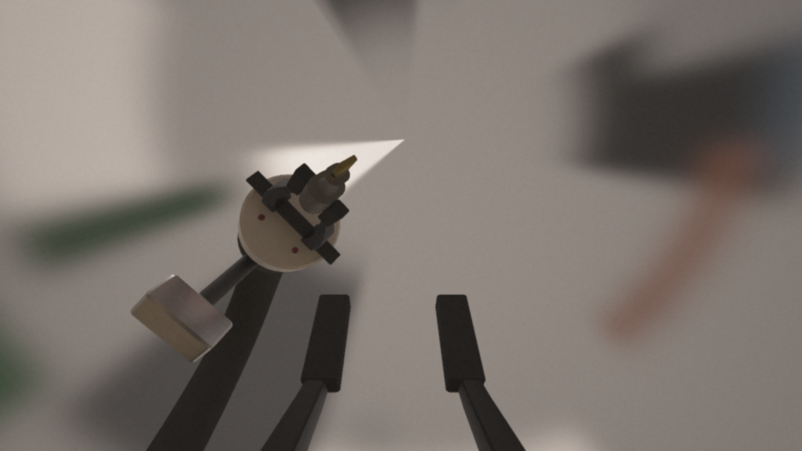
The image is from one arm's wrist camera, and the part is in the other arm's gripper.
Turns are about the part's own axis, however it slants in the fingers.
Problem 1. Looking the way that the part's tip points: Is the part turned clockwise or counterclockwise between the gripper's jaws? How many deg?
counterclockwise, 10 degrees
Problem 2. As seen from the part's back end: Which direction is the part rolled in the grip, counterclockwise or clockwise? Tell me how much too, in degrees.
counterclockwise, 10 degrees
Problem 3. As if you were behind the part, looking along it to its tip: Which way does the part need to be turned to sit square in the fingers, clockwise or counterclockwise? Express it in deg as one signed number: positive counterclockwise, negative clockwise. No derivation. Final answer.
-10
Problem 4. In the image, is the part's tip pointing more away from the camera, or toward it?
toward
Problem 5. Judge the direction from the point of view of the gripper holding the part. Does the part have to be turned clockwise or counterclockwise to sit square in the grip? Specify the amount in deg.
clockwise, 10 degrees
